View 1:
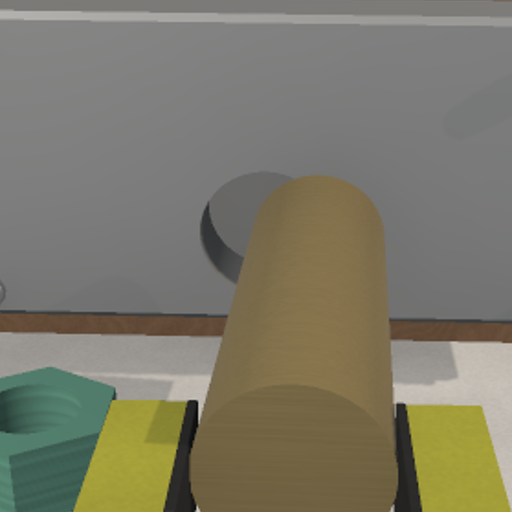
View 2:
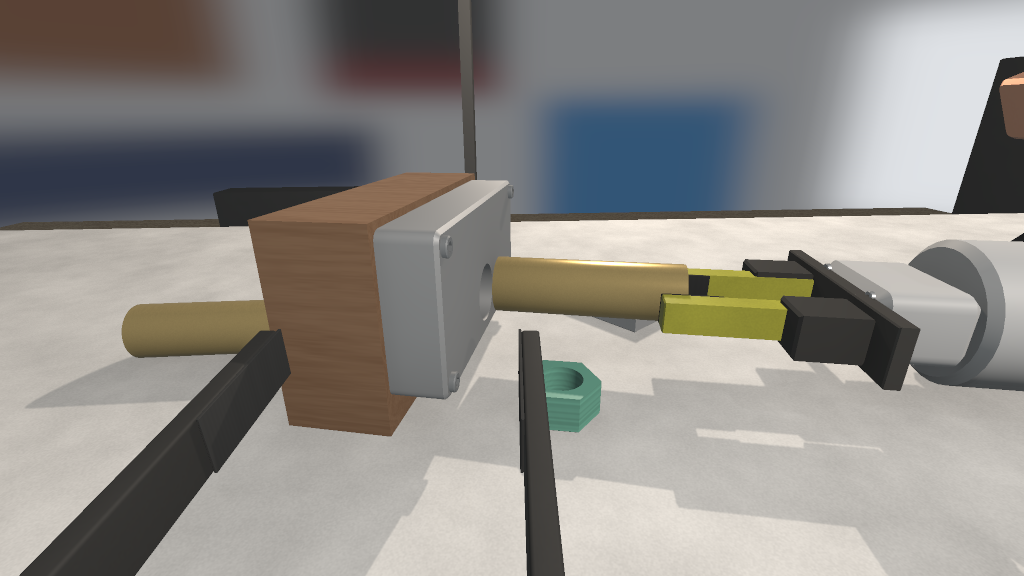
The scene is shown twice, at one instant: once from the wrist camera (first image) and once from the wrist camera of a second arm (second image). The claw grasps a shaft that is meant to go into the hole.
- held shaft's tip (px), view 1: (318, 239)
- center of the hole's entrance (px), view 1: (265, 235)
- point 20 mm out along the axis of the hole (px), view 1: (259, 276)
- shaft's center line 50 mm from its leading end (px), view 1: (305, 361)
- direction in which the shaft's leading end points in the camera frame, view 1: [0.06, -0.42, 0.91]
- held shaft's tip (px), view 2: (498, 283)
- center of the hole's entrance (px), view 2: (486, 291)
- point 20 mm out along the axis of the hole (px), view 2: (531, 294)
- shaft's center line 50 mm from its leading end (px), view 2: (610, 289)
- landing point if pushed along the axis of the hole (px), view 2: (491, 283)
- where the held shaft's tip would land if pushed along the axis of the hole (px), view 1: (318, 232)

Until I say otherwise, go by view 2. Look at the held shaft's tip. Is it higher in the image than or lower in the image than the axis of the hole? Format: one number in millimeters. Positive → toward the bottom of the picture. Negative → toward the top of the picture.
-4

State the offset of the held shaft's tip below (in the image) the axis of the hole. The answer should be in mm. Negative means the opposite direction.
-4

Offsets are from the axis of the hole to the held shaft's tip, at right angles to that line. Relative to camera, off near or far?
Far

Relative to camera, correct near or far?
Near

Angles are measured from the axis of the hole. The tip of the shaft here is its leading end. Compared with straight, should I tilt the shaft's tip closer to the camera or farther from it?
Closer to the camera.

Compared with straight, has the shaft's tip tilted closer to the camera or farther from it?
Farther from the camera.

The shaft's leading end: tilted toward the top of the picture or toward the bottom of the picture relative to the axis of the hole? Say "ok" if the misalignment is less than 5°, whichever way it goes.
ok
